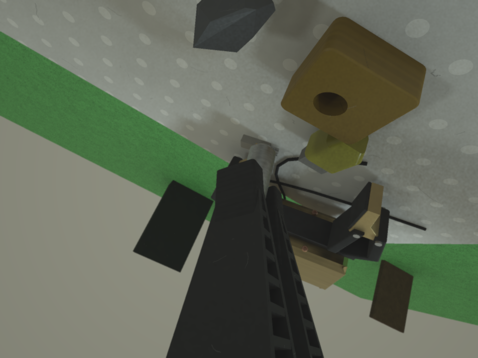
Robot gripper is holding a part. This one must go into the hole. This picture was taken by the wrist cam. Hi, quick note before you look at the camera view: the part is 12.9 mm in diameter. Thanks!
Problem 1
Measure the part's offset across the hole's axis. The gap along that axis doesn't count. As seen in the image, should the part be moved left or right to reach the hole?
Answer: Right
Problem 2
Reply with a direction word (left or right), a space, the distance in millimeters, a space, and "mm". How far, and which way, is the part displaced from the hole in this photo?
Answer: left 20 mm
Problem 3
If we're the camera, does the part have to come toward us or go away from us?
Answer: toward us
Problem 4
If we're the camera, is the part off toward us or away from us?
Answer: away from us
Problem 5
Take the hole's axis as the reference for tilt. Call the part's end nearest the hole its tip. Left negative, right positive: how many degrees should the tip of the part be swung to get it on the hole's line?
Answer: 8°
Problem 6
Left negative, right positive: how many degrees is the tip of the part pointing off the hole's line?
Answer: -8°
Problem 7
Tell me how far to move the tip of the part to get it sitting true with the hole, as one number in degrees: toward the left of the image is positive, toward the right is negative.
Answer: -8°
